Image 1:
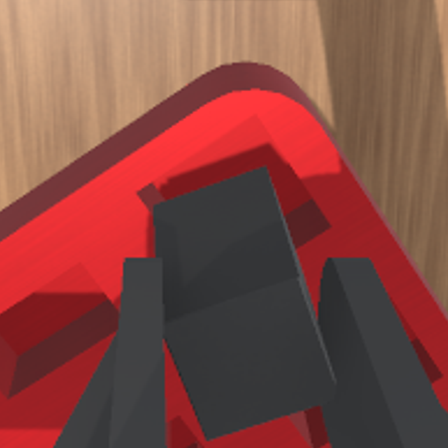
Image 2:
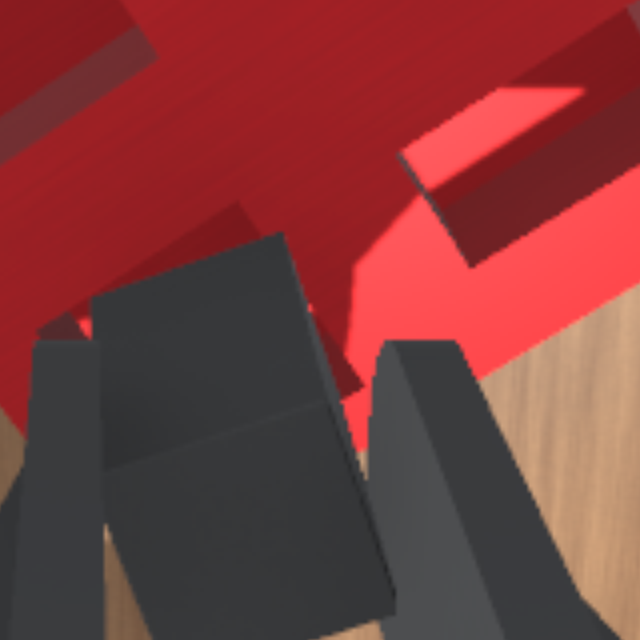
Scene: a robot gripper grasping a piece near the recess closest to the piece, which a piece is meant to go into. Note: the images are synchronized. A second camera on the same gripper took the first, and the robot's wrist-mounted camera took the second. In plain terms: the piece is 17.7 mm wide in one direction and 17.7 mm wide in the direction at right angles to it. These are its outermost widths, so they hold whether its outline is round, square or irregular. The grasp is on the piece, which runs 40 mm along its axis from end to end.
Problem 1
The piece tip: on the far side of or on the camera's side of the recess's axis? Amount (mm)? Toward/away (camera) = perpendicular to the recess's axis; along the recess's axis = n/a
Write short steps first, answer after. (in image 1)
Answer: Image 1: tip at (228,236), recess at (234,209)
Image 2: tip at (218,353), recess at (201,359)
Let g be the gap along the axis, d the offset away from image 1's camera, and s the offset to the right in image 1
s ≈ -1.6 mm
In image 1 it looks 3.8 mm out along the axis: 0.33 g + 0.94 d + 0.01 s = 3.8
In image 2 it looks -0.3 mm out along the axis: 0.39 g - 0.92 d + 0.02 s = -0.3
Solving: g = 4.9 mm, d = 2.4 mm
Answer: far side, 2.4 mm
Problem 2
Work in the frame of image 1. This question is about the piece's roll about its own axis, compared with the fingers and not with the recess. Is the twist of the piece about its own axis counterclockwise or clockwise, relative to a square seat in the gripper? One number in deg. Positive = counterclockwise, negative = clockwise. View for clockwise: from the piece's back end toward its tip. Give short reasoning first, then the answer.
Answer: Across its tip, its midline runs from (173,255) to (284,217)
Square in the fingers, that would run from (169,236) to (286,236)
So it's rolled about 20° counterclockwise
Answer: 20
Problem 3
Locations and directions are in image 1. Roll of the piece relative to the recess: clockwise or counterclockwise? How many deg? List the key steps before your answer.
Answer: Across its tip, its midline runs from (173,255) to (284,217)
Matched to the recess, that would run from (179,267) to (277,205)
So it's rolled about 14° clockwise
Answer: clockwise, 14°
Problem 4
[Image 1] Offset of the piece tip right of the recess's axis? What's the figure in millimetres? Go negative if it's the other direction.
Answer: -1.6
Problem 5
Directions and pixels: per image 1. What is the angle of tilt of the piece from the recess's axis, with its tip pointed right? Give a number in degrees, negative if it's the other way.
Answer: -1
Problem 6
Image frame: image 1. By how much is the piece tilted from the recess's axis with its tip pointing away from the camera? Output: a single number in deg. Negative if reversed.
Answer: -2
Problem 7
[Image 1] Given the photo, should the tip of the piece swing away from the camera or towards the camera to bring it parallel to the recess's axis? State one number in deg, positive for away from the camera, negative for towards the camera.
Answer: 2
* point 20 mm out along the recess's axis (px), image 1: (242,257)
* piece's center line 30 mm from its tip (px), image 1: (244,326)
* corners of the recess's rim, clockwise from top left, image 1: (135,192), (255,113), (332,226), (214,300)
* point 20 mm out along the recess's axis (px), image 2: (216,453)
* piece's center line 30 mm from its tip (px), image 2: (238,491)
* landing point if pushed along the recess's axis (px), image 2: (215,332)
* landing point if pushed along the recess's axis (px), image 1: (226,225)
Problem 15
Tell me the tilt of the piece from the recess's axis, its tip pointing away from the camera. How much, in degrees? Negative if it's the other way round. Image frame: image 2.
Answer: 2
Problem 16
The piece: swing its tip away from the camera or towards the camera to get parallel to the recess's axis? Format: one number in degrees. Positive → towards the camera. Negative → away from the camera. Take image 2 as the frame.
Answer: 2
